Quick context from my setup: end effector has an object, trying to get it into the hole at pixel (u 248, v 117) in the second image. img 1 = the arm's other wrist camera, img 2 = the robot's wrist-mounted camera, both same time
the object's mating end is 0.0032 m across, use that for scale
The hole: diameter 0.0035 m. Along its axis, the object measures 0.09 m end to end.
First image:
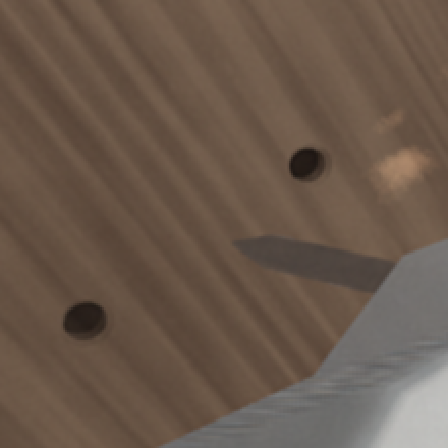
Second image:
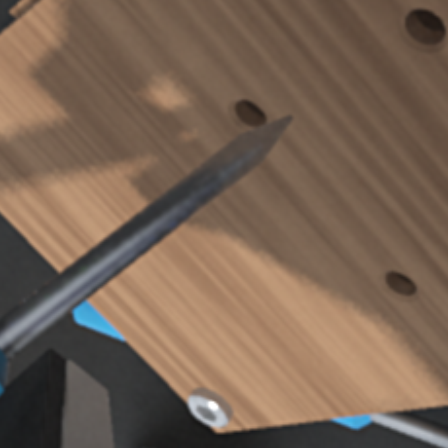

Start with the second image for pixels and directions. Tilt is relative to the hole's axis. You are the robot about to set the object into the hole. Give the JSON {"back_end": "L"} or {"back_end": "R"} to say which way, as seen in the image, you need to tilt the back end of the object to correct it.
{"back_end": "R"}
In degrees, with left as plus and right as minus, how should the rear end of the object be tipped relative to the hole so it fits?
-14°
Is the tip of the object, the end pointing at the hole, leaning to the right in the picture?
Yes
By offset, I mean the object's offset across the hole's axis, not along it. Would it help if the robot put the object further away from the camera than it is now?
Yes
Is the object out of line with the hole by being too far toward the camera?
Yes
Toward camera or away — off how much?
9.7 mm toward the camera.
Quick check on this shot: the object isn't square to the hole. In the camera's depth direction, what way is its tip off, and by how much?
Toward the camera, 16°
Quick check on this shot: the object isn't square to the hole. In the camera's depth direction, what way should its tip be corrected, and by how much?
Away from the camera, 16°
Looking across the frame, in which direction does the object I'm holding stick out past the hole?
To the right.
